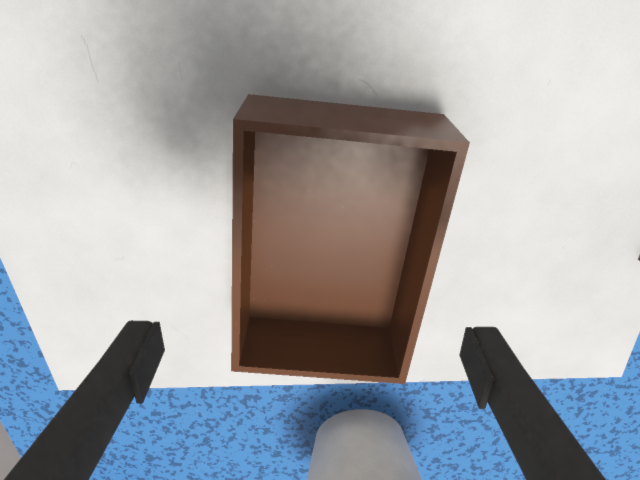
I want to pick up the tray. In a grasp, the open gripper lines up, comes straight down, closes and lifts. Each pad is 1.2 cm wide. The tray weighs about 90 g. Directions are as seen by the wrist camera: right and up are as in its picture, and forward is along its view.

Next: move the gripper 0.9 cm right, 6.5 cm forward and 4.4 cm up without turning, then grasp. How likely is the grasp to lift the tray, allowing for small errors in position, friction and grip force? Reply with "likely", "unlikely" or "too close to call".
too close to call

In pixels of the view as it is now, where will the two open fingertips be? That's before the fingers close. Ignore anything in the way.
[229, 210] and [437, 214]
